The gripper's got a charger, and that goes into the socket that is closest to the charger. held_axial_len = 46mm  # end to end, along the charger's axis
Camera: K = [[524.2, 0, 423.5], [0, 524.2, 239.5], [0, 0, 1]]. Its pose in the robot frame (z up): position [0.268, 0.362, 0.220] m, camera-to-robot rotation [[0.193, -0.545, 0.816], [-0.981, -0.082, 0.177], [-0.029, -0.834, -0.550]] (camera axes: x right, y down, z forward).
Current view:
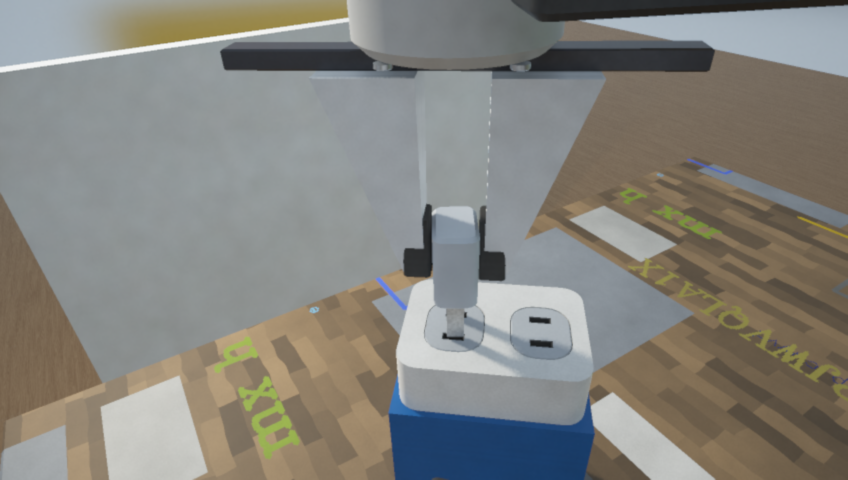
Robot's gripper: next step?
Roll the charger 8° clockwise, as seen from its back end. Then guide it straight in.
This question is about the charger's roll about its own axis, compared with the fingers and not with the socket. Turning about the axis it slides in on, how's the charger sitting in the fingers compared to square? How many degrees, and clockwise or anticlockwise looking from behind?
6 degrees anticlockwise
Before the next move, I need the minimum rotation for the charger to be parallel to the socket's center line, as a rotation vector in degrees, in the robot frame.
[0, 0, 0]
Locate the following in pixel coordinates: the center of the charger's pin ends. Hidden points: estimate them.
(454, 324)
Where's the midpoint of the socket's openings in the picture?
(454, 325)
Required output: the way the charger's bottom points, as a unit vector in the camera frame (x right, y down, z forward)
[0.03, 0.83, 0.55]
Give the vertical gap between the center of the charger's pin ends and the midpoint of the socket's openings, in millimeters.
0.8
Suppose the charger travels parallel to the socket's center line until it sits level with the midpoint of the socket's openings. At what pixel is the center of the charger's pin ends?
(454, 325)
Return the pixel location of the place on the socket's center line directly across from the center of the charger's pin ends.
(454, 323)
